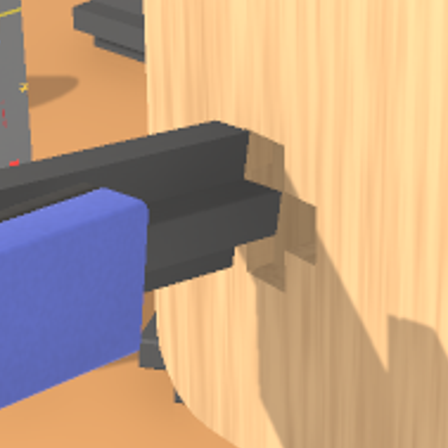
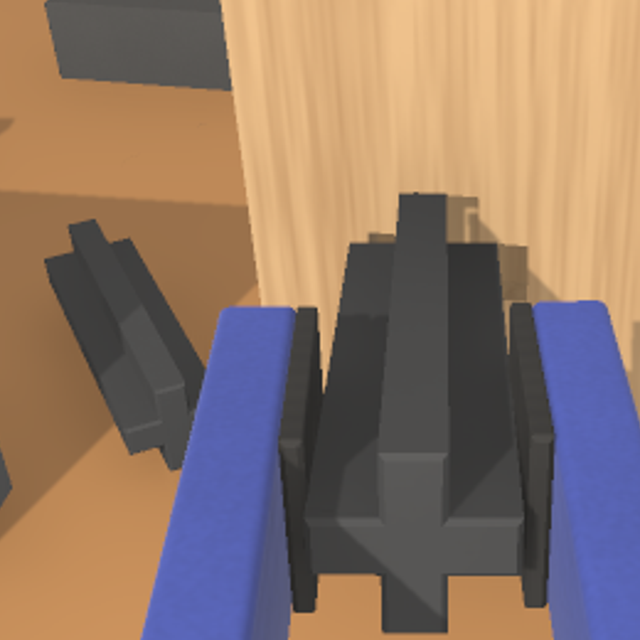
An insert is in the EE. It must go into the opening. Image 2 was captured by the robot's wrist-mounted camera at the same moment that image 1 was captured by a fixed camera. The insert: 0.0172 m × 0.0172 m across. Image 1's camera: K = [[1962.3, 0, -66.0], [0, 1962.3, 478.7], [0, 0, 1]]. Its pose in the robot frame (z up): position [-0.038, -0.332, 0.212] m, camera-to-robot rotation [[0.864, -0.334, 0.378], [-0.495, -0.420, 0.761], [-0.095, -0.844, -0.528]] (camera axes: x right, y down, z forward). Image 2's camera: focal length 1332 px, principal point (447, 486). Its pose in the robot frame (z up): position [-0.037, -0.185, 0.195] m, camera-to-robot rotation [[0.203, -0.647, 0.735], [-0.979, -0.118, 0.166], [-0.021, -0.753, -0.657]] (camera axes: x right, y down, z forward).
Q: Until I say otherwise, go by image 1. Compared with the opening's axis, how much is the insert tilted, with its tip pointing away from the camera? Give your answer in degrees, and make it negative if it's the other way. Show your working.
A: If it were straight, the insert would be seen about 57° from end-on
It's seen about 42° from end-on
Its rear end leans 57 - 42 = 15° nearer to the camera, so its tip points further from the camera
So: 15
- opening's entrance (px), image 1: (264, 211)
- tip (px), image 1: (226, 193)
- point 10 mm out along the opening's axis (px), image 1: (198, 234)
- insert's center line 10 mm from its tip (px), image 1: (171, 207)
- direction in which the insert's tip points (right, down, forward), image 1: [0.75, -0.26, 0.61]
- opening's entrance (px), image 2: (447, 267)
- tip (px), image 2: (423, 263)
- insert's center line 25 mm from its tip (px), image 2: (420, 354)
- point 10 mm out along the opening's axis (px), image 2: (430, 312)
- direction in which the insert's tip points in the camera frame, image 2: [0.00, -0.52, 0.86]
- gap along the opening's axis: 4.3 mm
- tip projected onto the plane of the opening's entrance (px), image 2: (431, 244)
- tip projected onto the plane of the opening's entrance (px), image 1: (255, 183)
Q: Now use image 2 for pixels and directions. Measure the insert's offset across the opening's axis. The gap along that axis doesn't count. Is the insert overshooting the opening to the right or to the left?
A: left
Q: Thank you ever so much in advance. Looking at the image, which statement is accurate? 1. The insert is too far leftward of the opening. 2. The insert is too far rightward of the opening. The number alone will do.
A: 1
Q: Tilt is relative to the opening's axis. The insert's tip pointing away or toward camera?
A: away
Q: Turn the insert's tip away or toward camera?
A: toward
